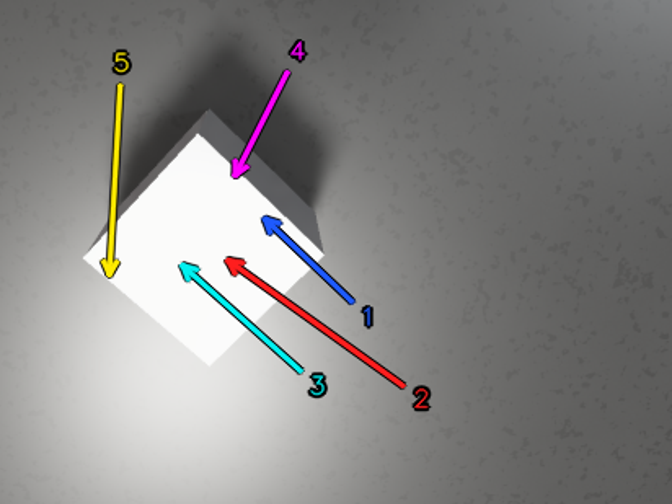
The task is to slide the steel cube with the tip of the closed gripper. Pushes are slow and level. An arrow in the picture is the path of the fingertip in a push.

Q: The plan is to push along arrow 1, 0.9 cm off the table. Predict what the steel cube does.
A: It slides, and turns counterclockwise by about 15° (seen from above).
